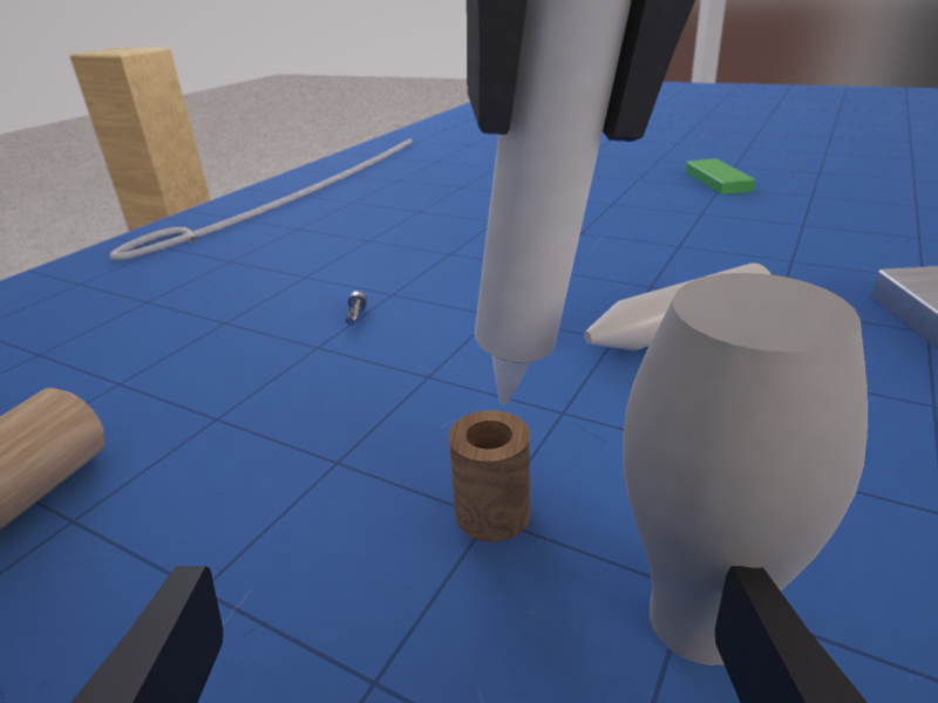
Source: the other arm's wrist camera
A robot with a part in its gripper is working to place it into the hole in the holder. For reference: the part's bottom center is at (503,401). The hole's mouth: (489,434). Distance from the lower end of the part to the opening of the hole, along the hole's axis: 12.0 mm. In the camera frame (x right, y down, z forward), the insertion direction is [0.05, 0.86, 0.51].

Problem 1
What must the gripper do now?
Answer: Swing the part's top 8 degrees to the left and 7 degrees further from the camera, pivoting on its bottom. Move the part 3.7 mm to the left and 3.9 mm further from the camera. Then slide it straight in.
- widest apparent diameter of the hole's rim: 46 px
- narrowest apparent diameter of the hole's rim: 29 px
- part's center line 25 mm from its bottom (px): (519,307)
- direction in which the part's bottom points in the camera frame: [-0.09, 0.78, 0.61]
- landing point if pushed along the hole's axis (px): (505,444)
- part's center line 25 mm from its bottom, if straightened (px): (500,299)
